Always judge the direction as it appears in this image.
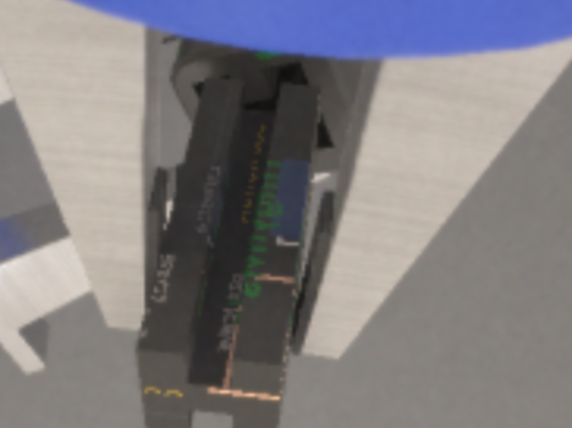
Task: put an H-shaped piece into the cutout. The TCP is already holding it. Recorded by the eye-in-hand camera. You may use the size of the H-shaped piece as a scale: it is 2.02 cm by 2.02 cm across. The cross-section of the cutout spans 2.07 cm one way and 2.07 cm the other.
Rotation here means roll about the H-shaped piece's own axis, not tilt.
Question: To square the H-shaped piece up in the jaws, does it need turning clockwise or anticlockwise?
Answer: clockwise

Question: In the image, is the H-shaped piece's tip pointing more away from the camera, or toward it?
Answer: away
